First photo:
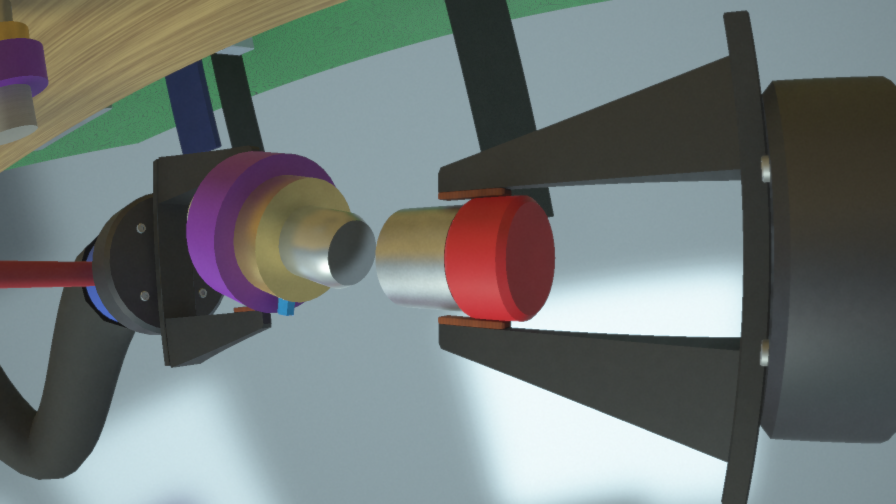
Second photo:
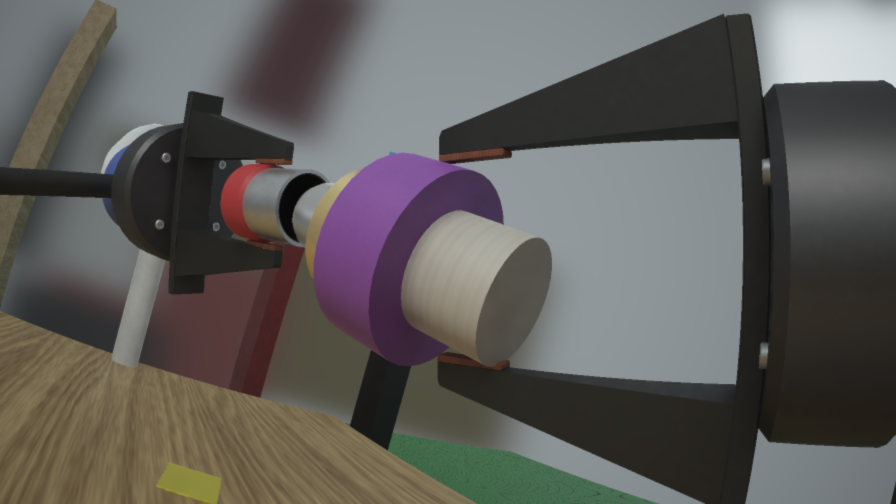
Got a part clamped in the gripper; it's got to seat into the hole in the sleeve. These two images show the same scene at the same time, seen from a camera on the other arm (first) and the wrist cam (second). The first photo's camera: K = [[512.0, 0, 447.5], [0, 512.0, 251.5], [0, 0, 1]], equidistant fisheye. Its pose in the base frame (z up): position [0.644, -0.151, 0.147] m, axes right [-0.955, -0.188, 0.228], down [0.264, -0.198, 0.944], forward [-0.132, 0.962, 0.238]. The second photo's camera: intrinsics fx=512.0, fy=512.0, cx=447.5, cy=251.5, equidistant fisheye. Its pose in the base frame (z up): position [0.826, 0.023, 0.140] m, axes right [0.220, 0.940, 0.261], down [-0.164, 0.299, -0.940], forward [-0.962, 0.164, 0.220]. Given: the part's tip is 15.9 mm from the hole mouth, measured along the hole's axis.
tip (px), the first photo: (352, 253)
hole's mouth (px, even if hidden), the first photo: (409, 257)
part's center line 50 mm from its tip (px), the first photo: (263, 228)
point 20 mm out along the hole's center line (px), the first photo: (362, 257)
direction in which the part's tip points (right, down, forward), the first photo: [0.80, 0.18, -0.57]
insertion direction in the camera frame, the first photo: [0.82, 0.00, -0.58]
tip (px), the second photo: (316, 214)
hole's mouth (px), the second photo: (307, 208)
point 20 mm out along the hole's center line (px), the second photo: (342, 213)
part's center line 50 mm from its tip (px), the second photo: (423, 262)
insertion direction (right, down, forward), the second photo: [-0.81, -0.14, 0.57]
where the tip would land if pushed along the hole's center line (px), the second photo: (289, 210)
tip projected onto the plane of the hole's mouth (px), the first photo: (391, 253)
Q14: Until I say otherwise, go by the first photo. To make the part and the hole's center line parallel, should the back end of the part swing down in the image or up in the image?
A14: down
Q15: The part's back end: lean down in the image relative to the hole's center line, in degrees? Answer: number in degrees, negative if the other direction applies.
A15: -11
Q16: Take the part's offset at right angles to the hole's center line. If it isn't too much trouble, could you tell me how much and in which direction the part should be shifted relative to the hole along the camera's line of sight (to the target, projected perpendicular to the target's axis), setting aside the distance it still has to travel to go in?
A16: 8.2 mm away from the camera
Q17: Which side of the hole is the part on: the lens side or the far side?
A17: the lens side
